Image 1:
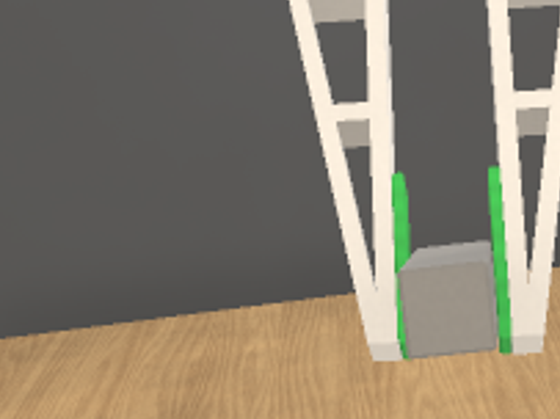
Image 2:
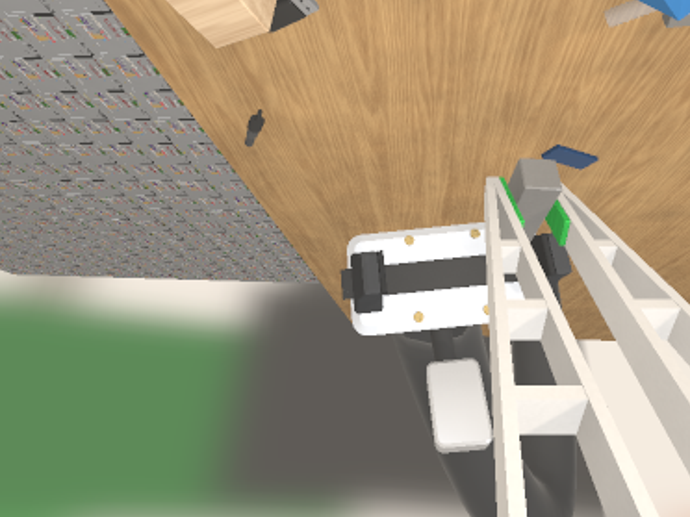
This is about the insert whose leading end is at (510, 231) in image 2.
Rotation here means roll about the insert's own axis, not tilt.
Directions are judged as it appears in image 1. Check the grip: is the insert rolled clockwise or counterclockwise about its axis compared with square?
Counterclockwise
